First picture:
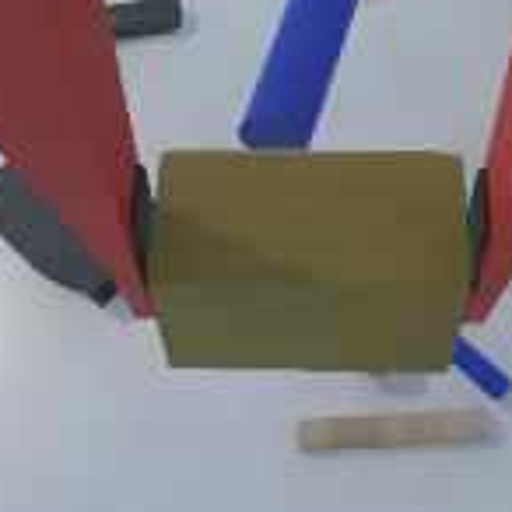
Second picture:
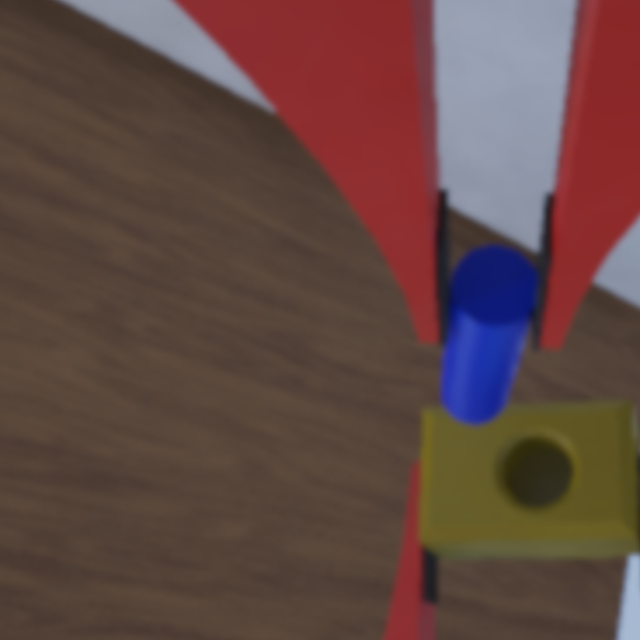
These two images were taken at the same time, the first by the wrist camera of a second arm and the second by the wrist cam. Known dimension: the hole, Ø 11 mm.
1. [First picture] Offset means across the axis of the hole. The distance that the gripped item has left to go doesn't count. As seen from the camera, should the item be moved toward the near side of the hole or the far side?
near

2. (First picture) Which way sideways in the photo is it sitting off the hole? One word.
left

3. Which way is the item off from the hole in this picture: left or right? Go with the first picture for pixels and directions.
left

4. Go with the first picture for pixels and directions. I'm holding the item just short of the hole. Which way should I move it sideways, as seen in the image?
Right.

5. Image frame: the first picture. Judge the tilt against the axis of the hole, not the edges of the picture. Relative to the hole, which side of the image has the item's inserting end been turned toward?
Left

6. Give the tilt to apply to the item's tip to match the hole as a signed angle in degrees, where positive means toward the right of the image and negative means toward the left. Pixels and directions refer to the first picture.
+15°

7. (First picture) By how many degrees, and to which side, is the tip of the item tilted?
15° to the left
